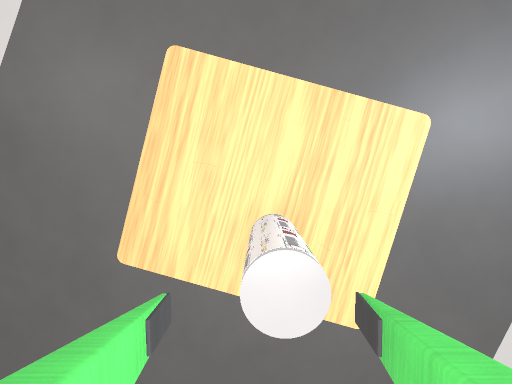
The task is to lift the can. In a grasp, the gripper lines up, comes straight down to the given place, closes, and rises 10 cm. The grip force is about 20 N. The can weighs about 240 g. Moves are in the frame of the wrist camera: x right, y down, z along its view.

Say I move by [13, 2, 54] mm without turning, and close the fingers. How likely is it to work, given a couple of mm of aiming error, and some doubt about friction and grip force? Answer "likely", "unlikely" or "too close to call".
likely

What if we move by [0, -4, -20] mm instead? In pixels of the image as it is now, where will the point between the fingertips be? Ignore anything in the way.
[263, 322]

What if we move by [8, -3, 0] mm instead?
[279, 300]

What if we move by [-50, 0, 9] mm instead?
[169, 298]

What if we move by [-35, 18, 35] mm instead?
[206, 307]
